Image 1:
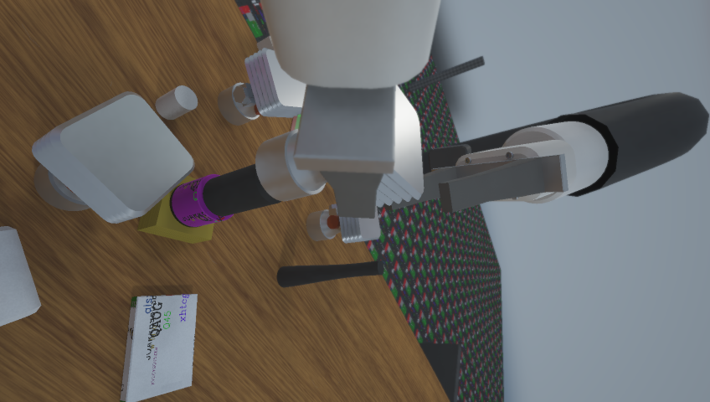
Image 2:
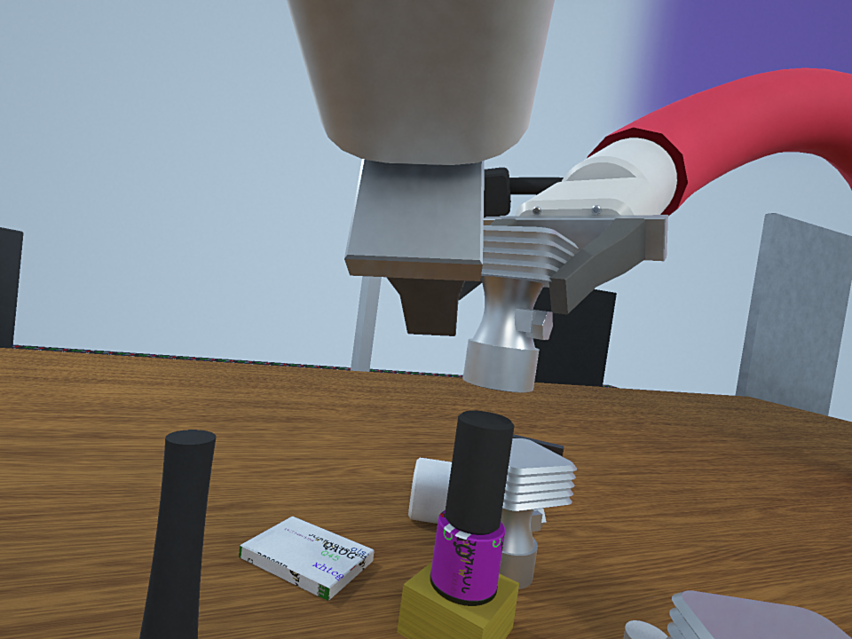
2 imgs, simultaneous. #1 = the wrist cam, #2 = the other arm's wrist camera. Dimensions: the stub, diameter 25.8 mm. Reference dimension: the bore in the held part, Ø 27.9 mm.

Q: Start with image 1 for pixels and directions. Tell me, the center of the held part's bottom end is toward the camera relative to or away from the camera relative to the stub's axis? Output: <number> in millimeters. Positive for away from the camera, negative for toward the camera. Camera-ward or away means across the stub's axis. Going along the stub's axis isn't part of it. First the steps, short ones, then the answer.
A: Image 1: leading end at (279, 170), stub at (274, 181)
Image 2: leading end at (497, 384), stub at (486, 417)
Let g be the gap along the axis, d the offset away from image 1's camera, and s the offset downward in image 1
s ≈ -4.9 mm
In image 1 it looks 4.1 mm out along the axis: 0.75 g + 0.67 d + 0.01 s = 4.1
In image 2 it looks 16.2 mm out along the axis: 0.97 g - 0.23 d - 0.04 s = 16.2
Solving: g = 14.2 mm, d = -9.7 mm
Answer: -9.7

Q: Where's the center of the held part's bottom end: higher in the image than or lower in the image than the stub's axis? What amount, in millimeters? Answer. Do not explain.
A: 4.9 mm higher
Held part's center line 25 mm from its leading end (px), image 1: (316, 158)
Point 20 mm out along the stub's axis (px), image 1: (301, 173)
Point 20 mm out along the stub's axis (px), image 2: (492, 374)
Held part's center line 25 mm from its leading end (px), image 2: (504, 332)
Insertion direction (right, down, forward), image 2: [-0.13, 0.99, 0.04]
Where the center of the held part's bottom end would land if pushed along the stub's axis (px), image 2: (493, 413)
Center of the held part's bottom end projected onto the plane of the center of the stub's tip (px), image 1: (260, 176)
